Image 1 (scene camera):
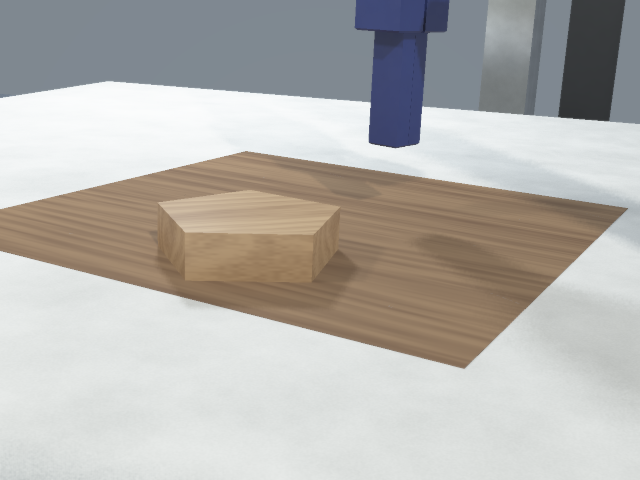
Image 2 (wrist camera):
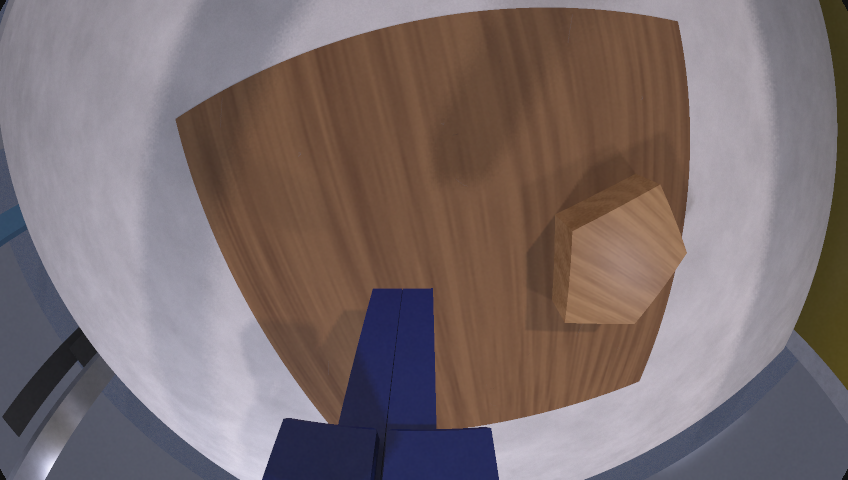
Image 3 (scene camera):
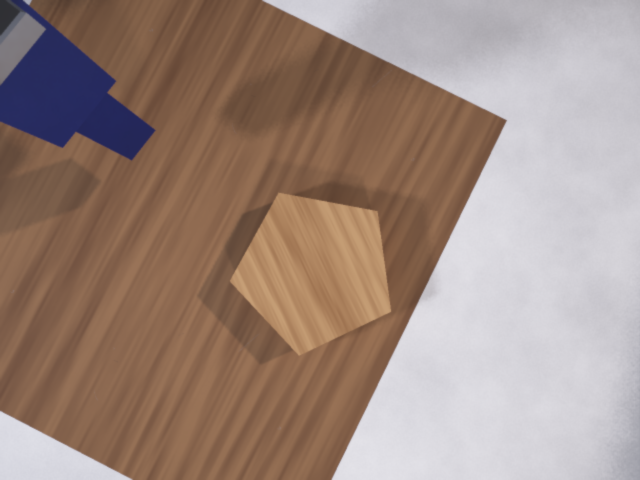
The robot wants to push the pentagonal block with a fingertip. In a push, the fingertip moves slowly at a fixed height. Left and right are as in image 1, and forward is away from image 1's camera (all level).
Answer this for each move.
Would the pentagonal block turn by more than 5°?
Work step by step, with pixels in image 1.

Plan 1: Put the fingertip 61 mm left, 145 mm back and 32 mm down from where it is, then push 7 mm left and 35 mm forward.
Center of mass: [249, 234]
Path: [264, 281] to [253, 254]
Looking along the push, its line passes 1 mm left of the center of mass.
That leaves almost no lever to turn it.
Answer: No
